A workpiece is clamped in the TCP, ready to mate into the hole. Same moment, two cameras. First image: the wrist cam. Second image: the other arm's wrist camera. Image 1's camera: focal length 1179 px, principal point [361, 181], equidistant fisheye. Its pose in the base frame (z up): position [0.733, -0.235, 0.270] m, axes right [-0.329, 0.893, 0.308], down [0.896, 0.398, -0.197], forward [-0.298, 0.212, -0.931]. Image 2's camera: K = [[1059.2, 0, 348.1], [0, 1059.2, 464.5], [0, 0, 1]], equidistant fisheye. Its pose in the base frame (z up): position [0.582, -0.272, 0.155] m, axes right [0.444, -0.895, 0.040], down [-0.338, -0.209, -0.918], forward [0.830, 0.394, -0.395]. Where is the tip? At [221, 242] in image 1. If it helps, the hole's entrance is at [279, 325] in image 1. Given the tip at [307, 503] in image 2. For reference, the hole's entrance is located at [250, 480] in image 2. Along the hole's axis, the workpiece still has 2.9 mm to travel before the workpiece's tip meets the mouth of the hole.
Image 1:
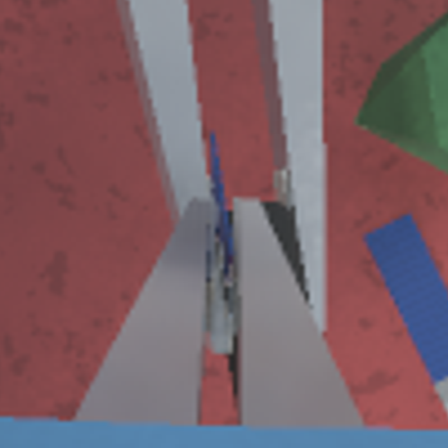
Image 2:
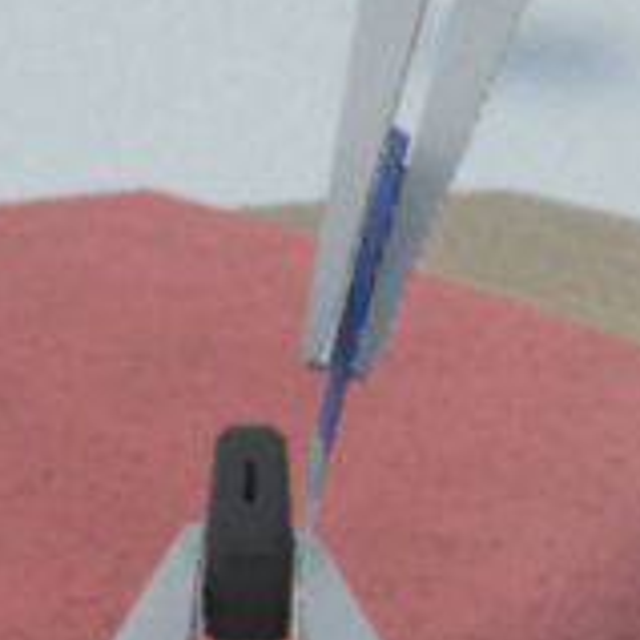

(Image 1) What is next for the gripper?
Swing the workpiece's tail end 10 degrees to the right and 2 degrees toward the top of the picture, pivoting on its tip. Shift the workpiece 10.0 mm to the right and 12.2 mm toward the bottom of the picture. Then slide it straight in.

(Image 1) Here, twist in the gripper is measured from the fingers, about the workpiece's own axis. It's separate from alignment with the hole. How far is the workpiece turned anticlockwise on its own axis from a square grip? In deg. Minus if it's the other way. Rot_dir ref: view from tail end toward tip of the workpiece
11
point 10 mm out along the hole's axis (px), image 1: [294, 320]
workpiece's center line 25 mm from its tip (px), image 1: [221, 221]
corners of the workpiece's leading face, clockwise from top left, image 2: [301, 482], [307, 483], [312, 527], [306, 526]
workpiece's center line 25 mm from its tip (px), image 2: [351, 327]
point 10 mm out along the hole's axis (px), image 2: [251, 416]
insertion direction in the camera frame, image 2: [-0.06, 0.92, 0.39]
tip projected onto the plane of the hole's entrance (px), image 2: [306, 523]
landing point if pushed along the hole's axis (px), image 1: [217, 245]

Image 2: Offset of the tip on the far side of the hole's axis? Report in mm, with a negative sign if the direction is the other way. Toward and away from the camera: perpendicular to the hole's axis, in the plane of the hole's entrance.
-13.6

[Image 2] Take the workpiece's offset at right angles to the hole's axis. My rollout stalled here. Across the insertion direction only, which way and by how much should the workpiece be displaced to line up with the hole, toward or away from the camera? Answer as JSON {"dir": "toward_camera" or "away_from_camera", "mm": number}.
{"dir": "away_from_camera", "mm": 13.6}
